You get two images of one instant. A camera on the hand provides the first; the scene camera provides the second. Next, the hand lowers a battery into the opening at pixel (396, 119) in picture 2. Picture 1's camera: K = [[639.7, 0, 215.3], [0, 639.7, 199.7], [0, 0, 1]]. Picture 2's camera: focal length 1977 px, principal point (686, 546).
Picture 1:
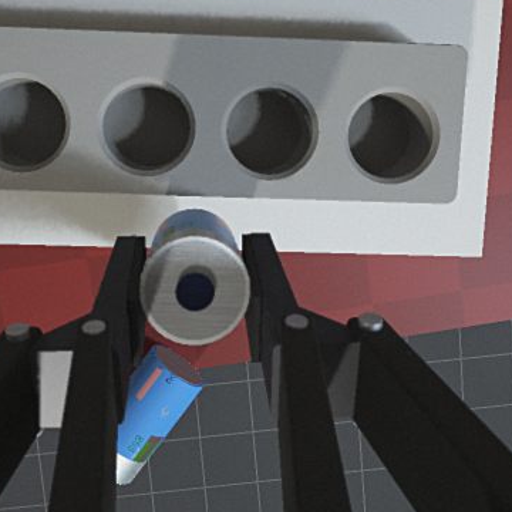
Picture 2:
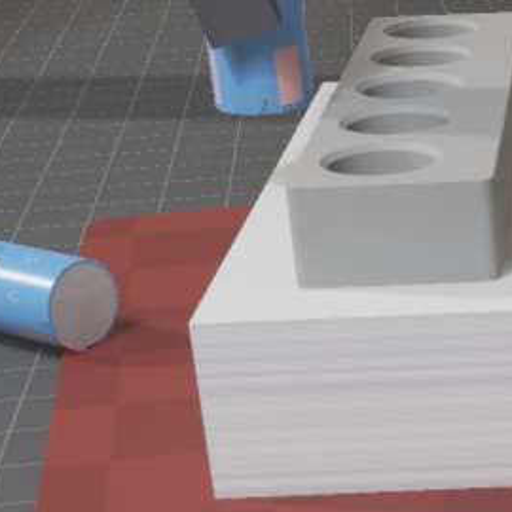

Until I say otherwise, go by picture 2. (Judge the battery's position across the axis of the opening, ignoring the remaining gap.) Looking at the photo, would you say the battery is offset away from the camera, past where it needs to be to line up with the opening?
Yes
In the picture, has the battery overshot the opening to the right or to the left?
It has overshot to the left.
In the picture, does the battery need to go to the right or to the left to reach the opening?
It needs to go to the right.
